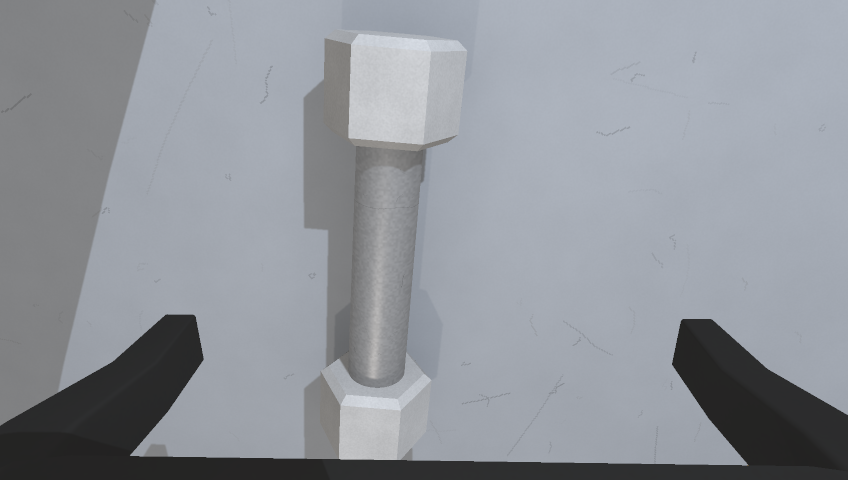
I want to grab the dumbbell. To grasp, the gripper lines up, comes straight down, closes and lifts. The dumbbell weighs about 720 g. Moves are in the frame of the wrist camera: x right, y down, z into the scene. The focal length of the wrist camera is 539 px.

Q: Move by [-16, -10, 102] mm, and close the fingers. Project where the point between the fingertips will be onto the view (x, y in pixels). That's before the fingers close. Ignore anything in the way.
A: [390, 269]

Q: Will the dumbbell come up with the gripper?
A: Yes.

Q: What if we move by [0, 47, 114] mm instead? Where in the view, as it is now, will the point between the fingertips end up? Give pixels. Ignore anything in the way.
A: [429, 400]

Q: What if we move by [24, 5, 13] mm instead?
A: [532, 350]
